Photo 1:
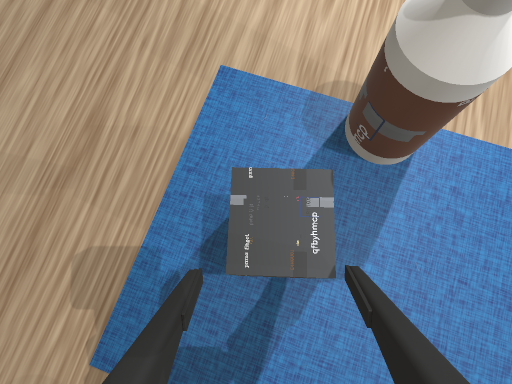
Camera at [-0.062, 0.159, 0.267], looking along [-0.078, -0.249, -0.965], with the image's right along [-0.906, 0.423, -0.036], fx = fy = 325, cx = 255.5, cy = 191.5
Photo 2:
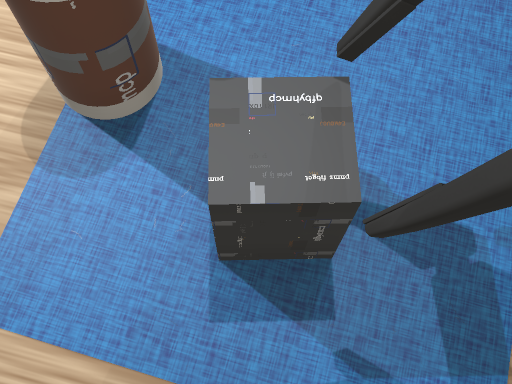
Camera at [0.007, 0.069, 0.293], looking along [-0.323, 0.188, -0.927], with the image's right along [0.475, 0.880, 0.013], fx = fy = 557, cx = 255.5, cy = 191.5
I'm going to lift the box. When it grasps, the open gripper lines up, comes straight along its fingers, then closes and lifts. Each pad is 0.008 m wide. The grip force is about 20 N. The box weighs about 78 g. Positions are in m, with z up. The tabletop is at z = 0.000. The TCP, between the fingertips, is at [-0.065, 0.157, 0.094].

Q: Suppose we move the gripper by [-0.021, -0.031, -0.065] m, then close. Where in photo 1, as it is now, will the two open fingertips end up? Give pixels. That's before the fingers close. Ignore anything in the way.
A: [230, 224] and [329, 221]

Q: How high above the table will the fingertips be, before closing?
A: 0.029 m

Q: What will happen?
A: It's held firmly, and lifts cleanly.
